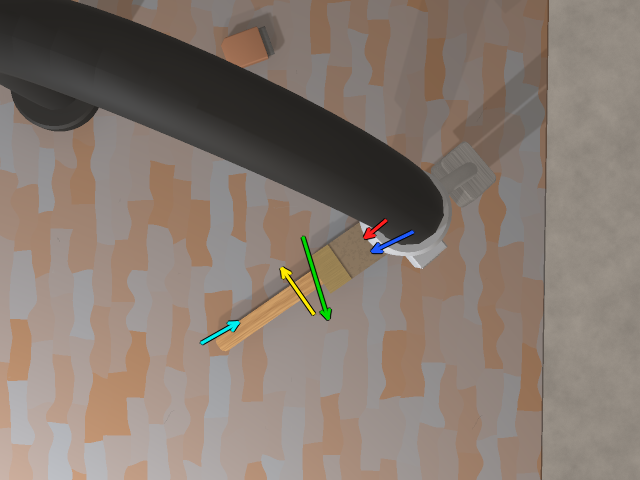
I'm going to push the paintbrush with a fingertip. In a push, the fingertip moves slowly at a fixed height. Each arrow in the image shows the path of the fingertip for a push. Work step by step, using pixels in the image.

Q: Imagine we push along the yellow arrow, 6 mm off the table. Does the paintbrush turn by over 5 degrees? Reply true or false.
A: Center of mass: [313, 280]
Path: [313, 313] to [282, 268]
Looking along the push, its line passes 19 mm left of the center of mass.
Pushing on the left turns it clockwise.
Answer: true
